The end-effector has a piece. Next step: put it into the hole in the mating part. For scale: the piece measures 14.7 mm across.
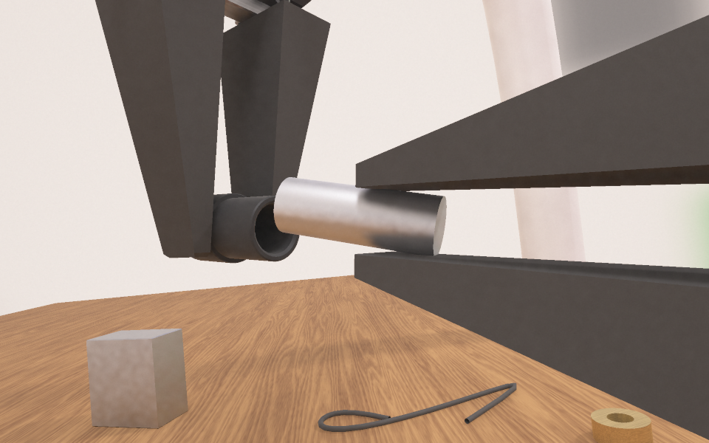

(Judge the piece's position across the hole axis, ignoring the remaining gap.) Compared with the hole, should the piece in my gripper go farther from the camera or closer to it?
It should go farther from the camera.
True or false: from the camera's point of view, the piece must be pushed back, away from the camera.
True
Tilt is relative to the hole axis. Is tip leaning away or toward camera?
toward
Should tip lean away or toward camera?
away
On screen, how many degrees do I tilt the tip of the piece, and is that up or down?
9°, down
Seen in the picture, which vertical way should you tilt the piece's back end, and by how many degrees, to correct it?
Up, 9°
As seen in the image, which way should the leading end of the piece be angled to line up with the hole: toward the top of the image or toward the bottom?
bottom
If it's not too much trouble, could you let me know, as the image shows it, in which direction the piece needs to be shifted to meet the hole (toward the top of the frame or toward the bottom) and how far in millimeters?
Toward the bottom of the frame, 6.5 mm
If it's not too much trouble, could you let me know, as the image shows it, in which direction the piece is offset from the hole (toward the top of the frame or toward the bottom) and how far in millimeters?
Toward the top of the frame, 6.5 mm
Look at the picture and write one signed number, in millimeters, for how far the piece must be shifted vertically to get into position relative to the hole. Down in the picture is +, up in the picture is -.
+6.5 mm
